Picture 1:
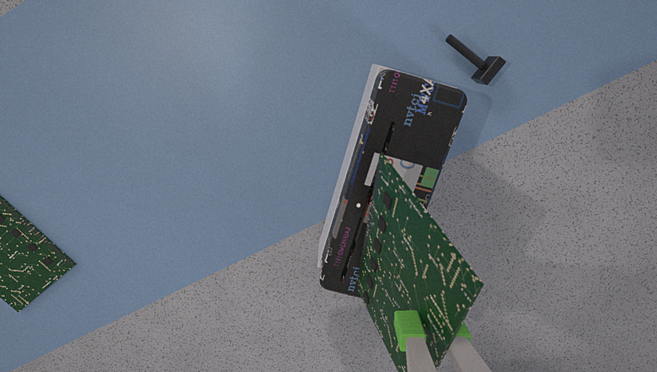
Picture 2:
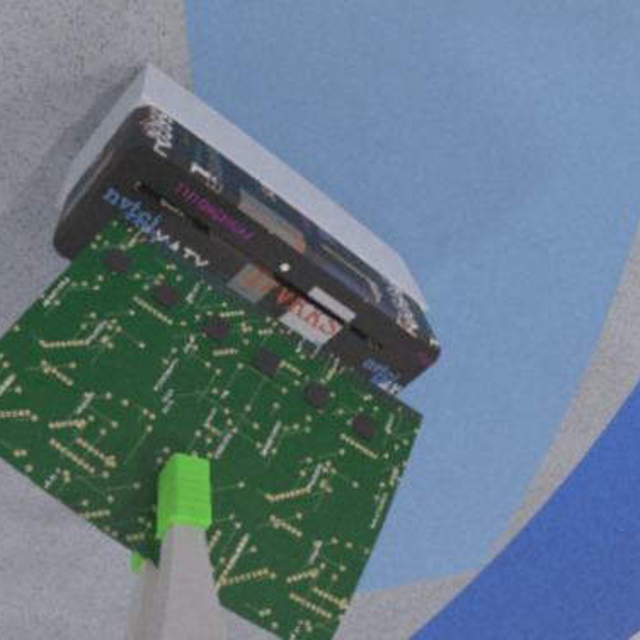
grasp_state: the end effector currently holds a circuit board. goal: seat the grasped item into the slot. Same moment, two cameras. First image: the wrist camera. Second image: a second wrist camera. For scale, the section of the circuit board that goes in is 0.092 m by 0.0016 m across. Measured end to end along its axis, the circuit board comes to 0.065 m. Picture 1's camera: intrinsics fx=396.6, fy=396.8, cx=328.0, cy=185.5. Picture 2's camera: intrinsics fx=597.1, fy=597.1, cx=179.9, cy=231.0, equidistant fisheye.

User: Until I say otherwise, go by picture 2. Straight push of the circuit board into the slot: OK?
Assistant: No. Tilt the circuit board's rear end 32° right and 4° to the near side, pivoting on its leading end. Twist it 17° clockwise, as seen from its rear end. Shift the circuit board 3 mm right and 3 mm to the far side. Then guide it straight in.
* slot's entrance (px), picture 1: [365, 207]
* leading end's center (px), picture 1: [367, 230]
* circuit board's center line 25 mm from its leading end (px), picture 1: [391, 271]
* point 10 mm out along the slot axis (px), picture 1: [367, 214]
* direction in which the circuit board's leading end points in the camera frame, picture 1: [-0.35, -0.64, 0.68]
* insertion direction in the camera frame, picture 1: [0.01, -0.31, 0.95]
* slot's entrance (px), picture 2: [274, 276]
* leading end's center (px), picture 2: [273, 318]
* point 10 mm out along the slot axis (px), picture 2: [279, 298]
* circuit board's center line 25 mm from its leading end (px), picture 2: [226, 395]
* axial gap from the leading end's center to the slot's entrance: 21 mm
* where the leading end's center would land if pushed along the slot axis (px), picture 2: [263, 269]
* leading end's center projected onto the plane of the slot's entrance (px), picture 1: [363, 213]
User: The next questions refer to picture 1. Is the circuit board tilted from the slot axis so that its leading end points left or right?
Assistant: left
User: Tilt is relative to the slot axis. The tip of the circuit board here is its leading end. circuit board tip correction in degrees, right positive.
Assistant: 15
